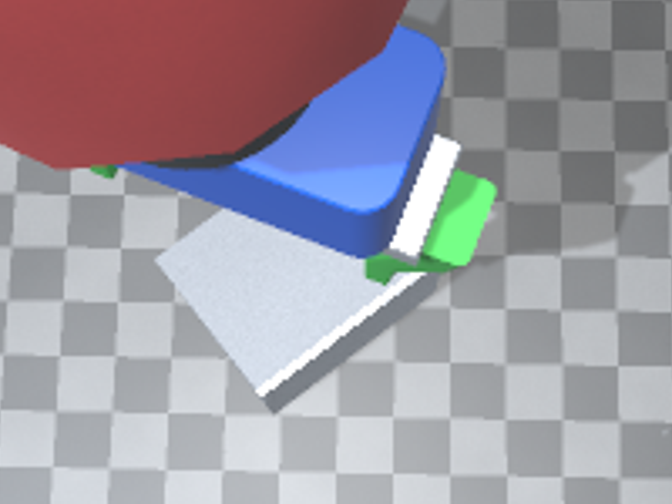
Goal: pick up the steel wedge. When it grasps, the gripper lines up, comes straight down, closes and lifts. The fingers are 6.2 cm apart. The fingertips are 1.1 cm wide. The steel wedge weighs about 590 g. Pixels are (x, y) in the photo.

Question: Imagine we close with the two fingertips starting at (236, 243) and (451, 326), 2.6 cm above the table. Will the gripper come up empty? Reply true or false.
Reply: true
